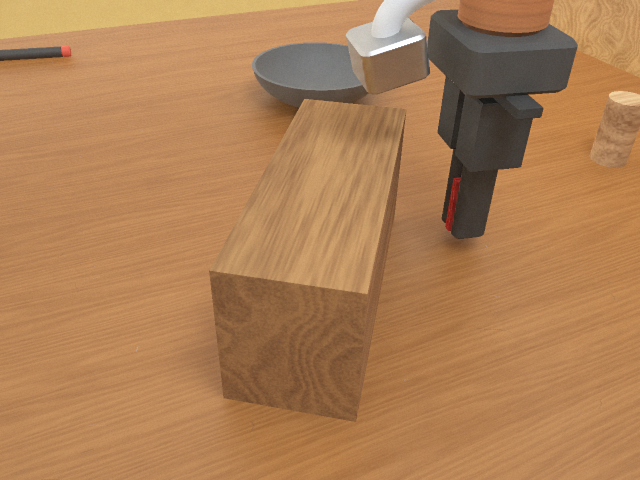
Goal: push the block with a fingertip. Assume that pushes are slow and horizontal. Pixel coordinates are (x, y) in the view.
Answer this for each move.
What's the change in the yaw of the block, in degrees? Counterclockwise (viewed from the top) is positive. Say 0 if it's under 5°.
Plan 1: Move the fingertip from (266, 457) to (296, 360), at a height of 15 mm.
0
